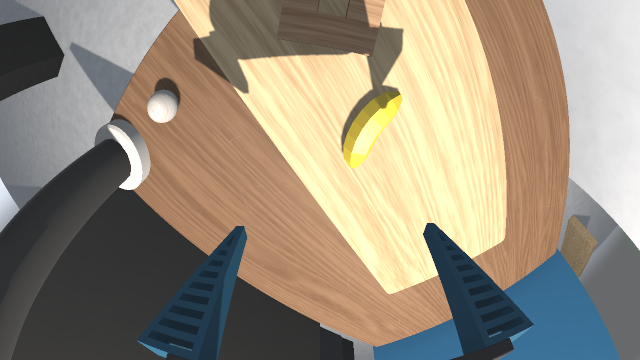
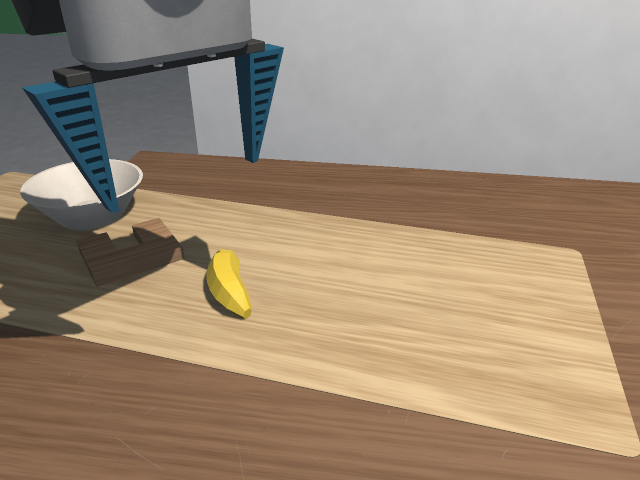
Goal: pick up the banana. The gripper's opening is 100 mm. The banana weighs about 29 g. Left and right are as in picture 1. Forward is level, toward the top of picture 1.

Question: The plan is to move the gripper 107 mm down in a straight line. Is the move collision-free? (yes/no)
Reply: yes
